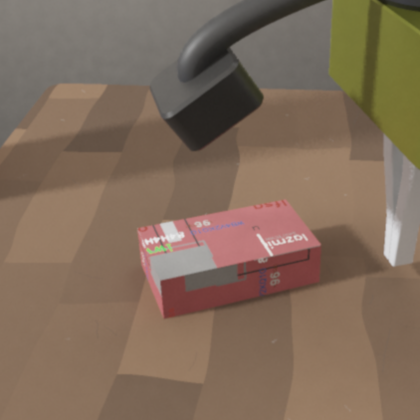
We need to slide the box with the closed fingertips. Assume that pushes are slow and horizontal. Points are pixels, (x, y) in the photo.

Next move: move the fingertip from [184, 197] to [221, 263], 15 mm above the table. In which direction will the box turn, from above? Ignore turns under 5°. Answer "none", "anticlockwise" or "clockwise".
anticlockwise
